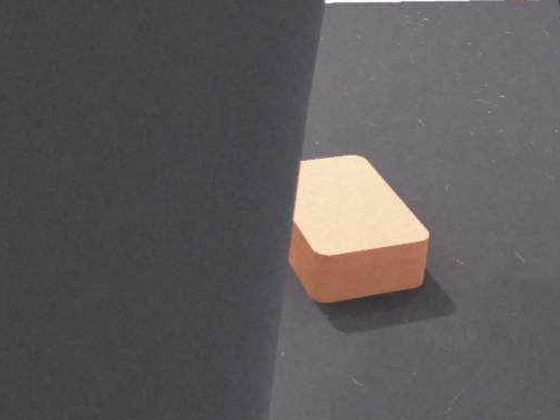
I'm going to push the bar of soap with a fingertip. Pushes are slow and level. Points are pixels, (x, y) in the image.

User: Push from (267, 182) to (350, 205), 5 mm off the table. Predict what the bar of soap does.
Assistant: It slides, and turns clockwise by about 30° (seen from above).
